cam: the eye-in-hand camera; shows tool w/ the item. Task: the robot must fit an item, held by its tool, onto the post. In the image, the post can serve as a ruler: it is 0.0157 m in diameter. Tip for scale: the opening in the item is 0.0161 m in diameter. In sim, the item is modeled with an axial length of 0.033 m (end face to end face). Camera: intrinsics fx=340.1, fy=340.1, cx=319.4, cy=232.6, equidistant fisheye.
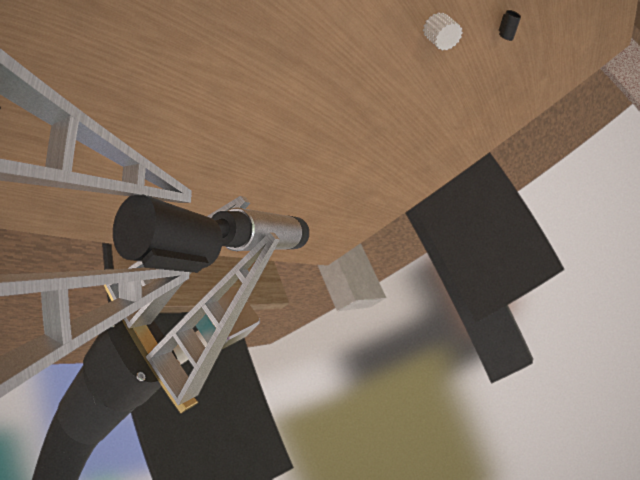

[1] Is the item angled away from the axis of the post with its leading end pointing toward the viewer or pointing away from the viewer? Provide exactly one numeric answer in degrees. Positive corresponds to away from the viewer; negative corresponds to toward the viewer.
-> 2.6
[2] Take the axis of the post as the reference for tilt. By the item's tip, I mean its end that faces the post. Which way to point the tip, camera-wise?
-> Toward the camera.
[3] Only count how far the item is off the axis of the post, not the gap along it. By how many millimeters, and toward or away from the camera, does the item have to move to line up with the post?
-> 4.6 mm away from the camera.
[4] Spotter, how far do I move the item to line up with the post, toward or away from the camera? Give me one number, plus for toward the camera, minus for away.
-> -4.6 mm
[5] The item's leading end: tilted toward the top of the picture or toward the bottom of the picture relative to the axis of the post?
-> Down
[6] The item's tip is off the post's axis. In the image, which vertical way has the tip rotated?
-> Down
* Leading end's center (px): (201, 242)
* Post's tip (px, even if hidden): (211, 227)
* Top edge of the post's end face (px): (212, 221)
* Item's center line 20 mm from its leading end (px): (162, 233)
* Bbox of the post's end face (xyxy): [207, 221, 216, 233]
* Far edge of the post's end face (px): (207, 227)
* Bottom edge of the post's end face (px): (211, 233)
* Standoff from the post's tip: 11.7 mm
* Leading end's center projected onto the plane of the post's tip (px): (221, 242)
